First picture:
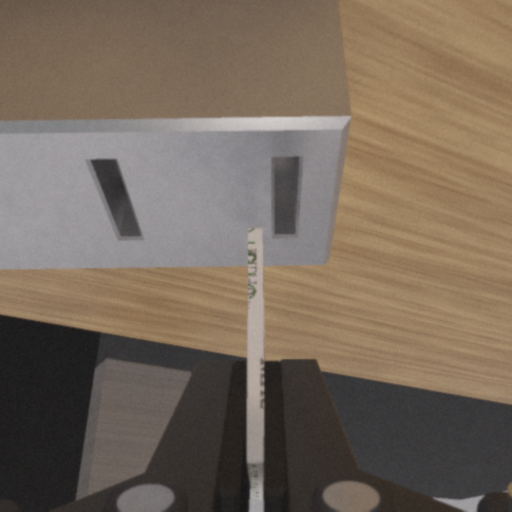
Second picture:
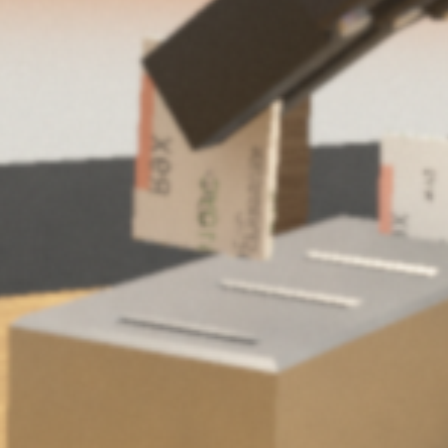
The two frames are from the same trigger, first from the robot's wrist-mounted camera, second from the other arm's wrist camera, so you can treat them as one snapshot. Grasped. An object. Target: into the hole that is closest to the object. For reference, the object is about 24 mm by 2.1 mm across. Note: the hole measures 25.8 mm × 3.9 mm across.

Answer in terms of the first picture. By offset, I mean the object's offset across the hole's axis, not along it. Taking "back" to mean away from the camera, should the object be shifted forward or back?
forward

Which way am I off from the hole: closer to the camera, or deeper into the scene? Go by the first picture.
Deeper into the scene.

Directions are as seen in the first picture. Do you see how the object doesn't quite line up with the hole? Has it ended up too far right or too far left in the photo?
It's ended up too far left.

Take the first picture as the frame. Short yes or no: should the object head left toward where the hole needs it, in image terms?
No

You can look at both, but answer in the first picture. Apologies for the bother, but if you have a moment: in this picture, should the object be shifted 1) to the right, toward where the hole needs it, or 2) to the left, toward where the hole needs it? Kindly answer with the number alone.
1

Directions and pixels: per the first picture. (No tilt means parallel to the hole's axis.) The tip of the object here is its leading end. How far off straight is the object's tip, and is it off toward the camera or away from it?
2°, away from the camera

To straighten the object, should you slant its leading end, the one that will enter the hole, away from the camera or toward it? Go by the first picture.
toward

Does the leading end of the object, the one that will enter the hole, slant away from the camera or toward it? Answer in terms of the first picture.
away
